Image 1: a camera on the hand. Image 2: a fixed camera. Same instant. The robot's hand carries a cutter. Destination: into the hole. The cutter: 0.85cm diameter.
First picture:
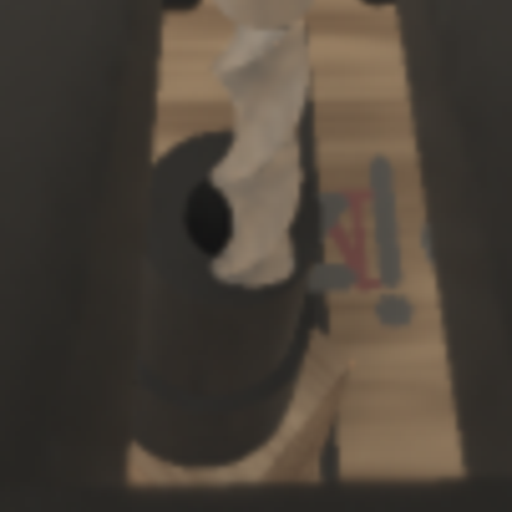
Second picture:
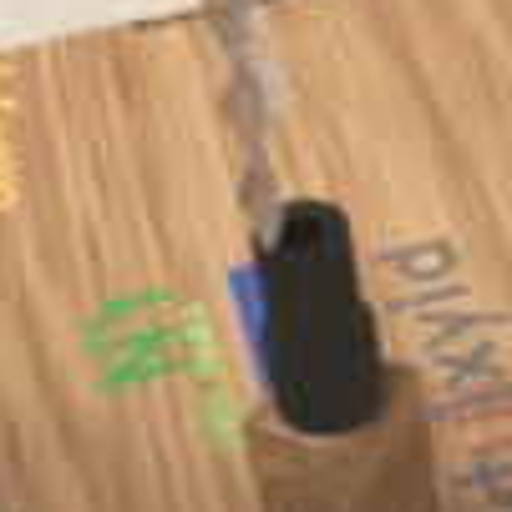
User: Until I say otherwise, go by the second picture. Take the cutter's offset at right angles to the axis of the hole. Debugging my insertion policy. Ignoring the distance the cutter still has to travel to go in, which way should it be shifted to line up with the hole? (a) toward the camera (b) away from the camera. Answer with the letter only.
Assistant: b
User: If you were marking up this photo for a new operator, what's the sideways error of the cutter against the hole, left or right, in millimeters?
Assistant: Left, 6.4 mm
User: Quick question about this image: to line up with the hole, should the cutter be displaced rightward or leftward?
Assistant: It should be displaced rightward.
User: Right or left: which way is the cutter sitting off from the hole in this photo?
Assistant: left
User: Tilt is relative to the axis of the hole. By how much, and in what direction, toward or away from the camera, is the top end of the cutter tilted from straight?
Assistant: 4° away from the camera
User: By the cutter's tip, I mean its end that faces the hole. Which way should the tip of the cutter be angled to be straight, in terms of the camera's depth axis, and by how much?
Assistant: Away from the camera, 4°
